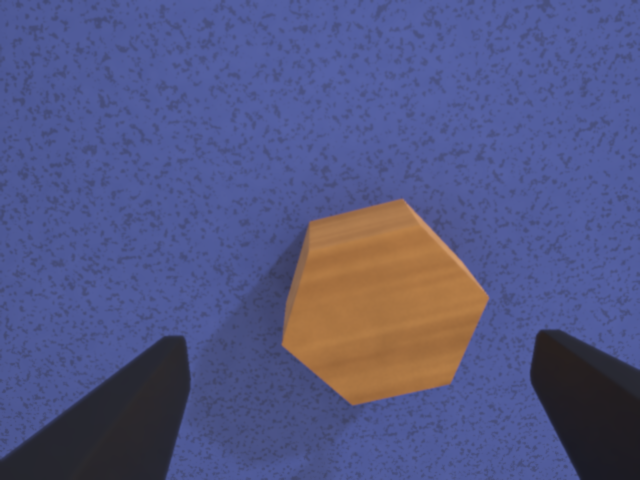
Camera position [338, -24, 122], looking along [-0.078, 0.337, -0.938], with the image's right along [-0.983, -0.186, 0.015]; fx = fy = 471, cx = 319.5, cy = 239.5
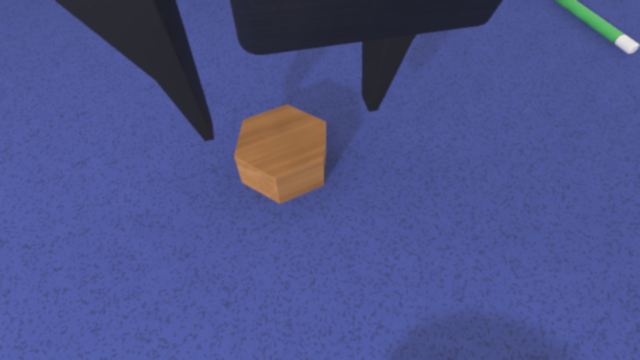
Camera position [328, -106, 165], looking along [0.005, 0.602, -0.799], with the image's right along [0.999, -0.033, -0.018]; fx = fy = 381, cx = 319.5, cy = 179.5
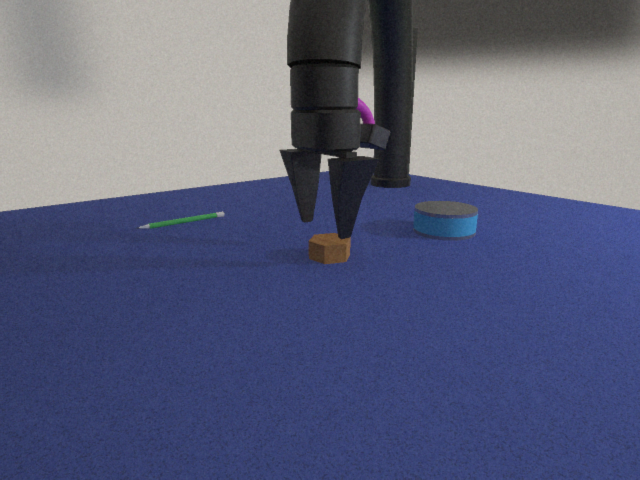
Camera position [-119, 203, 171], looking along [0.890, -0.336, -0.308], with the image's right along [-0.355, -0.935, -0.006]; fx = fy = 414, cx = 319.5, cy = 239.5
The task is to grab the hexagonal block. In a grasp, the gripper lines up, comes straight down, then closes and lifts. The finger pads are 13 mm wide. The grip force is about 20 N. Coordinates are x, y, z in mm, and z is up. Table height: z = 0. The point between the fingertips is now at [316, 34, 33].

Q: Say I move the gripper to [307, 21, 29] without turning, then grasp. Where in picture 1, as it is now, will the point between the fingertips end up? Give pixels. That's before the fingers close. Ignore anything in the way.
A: [409, 305]

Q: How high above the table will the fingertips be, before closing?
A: 29 mm

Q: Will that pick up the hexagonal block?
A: No
